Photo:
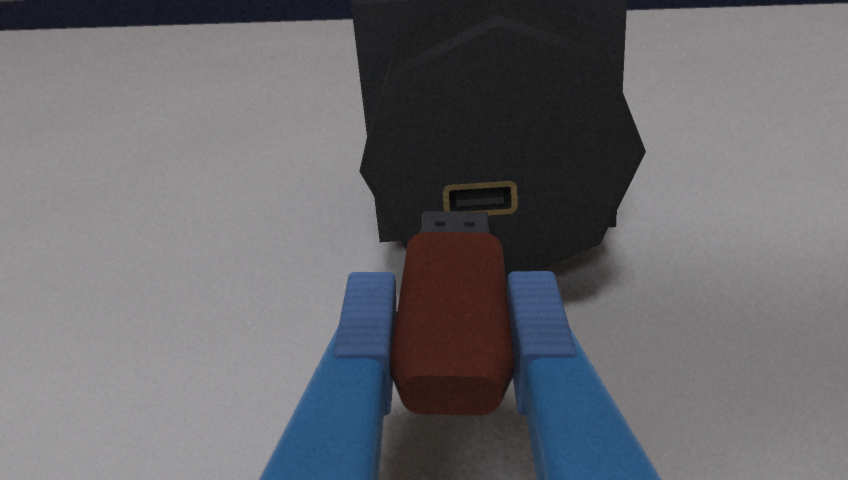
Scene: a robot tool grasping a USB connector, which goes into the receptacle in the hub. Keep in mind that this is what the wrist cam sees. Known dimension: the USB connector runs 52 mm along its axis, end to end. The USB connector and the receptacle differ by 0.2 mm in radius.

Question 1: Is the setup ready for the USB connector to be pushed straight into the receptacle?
Not yet. Twist the USB connector 4 deg counterclockwise, as seen from its back end. Move the USB connector 5.2 mm right and 0.9 mm away from the camera. Then slide it straight in.
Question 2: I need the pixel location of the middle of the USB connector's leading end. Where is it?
(455, 222)
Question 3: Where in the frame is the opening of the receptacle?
(480, 199)
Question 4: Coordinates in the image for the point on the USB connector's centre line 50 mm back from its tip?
(451, 386)
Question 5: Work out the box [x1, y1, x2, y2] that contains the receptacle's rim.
[448, 186, 511, 212]
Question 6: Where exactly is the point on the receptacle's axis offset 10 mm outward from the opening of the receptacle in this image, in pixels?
(483, 221)
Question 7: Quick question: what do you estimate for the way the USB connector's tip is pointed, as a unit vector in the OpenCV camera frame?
[0.04, -0.45, 0.89]
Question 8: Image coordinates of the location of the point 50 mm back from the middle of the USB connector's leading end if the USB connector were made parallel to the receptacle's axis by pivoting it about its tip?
(465, 395)
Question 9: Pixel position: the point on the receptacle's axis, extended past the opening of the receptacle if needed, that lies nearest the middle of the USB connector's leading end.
(483, 223)
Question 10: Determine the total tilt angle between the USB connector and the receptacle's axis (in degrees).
3 deg
